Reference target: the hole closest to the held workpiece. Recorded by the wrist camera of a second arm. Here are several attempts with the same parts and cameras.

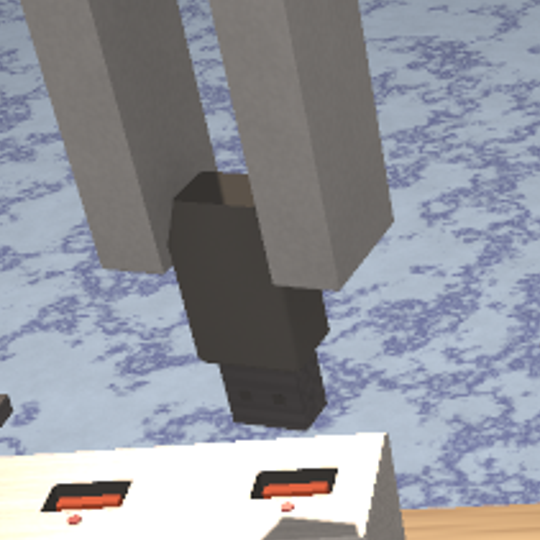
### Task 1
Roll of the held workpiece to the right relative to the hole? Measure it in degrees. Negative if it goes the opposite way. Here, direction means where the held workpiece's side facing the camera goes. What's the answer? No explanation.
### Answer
-17.3
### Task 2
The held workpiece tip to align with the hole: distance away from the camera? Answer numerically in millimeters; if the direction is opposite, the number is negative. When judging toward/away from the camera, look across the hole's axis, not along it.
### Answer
0.2
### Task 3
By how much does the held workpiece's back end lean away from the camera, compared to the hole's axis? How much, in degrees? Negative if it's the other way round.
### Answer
-5.3
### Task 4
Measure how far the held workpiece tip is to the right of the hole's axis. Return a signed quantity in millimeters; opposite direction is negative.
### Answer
0.1

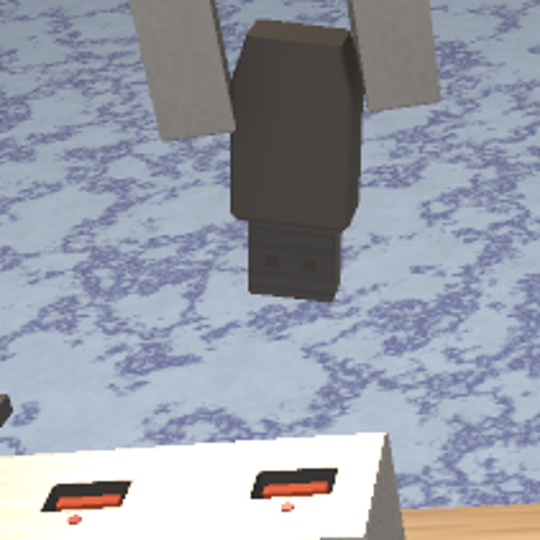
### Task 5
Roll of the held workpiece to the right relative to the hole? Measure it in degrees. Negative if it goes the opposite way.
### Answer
-1.7
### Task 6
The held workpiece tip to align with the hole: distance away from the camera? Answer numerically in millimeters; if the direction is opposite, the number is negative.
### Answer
-4.4
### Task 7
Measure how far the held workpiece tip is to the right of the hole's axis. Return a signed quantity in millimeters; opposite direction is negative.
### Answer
5.4

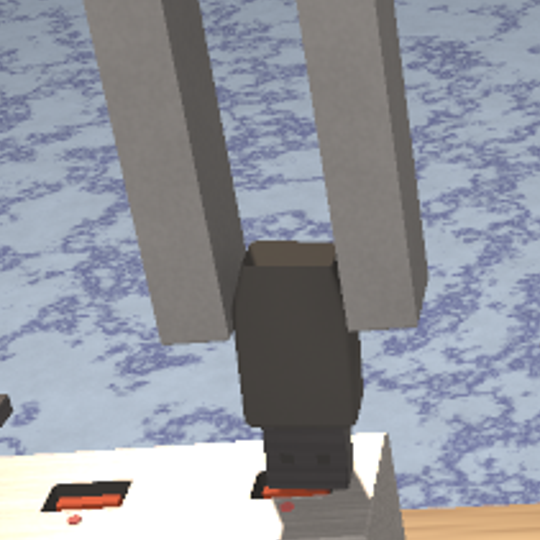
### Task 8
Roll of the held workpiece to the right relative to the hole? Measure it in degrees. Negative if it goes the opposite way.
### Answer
0.4
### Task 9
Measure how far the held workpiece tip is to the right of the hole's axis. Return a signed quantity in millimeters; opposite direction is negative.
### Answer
2.6

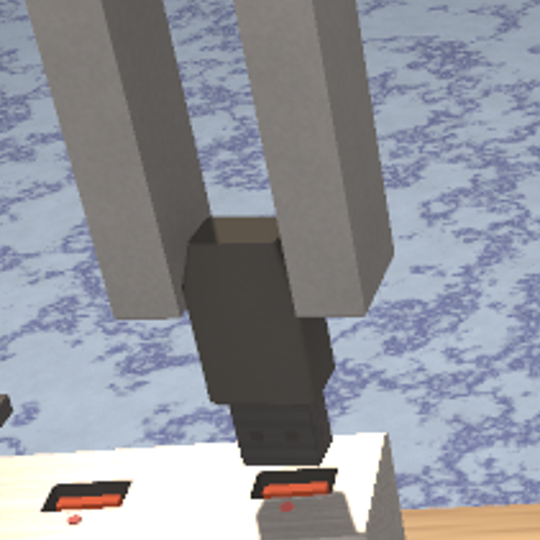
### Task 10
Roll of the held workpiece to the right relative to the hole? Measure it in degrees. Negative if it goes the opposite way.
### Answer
-8.2
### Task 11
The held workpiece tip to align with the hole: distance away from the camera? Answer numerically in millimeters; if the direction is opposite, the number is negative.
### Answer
0.0
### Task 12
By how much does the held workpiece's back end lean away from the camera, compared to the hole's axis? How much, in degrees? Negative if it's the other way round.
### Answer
-1.9
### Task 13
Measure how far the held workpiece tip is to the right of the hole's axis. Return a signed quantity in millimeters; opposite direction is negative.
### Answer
0.0

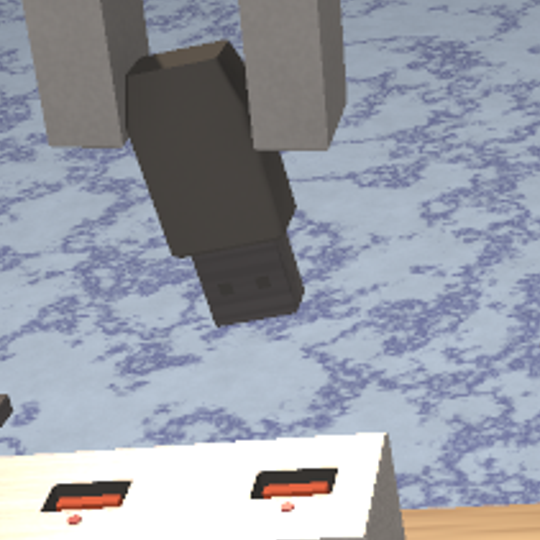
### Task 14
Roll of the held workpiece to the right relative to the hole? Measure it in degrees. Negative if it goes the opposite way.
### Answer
-0.4
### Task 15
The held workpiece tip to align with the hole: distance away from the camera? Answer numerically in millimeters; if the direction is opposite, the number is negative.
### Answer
-1.5
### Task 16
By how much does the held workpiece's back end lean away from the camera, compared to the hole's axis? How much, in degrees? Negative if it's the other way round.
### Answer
2.2
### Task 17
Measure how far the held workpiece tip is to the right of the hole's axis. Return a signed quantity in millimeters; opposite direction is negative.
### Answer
0.4

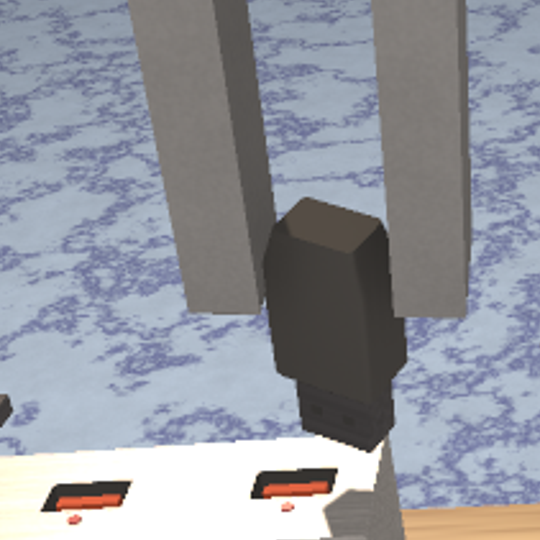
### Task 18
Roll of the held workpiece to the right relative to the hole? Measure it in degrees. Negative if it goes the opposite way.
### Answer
-24.8
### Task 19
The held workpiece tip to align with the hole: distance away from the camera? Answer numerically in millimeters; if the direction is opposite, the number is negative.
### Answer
-0.1
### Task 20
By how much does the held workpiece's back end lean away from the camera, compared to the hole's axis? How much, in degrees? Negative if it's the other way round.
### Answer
-13.2
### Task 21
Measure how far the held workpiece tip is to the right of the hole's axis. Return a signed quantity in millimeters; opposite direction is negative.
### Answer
9.1

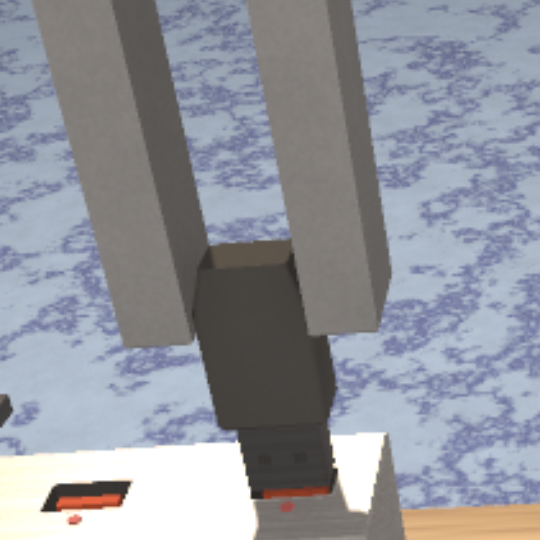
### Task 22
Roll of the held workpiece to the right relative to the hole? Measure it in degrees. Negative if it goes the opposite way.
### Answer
0.0
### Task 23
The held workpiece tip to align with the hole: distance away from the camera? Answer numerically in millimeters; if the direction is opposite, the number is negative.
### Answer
0.0
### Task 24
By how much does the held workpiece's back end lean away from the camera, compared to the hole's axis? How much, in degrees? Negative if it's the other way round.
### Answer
0.0
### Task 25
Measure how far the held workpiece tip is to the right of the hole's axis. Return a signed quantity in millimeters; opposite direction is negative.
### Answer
0.0

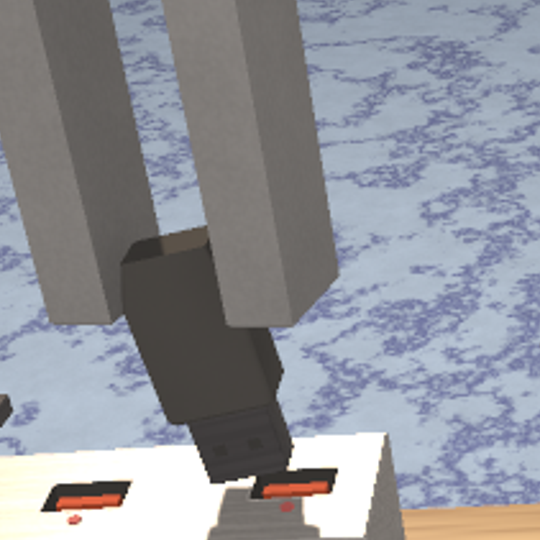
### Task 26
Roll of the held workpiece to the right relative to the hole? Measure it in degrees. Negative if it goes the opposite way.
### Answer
1.6
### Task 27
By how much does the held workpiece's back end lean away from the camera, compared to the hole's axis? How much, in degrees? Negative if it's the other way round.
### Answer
3.7
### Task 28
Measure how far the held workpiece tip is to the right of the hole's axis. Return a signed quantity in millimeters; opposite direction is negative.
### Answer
-5.2
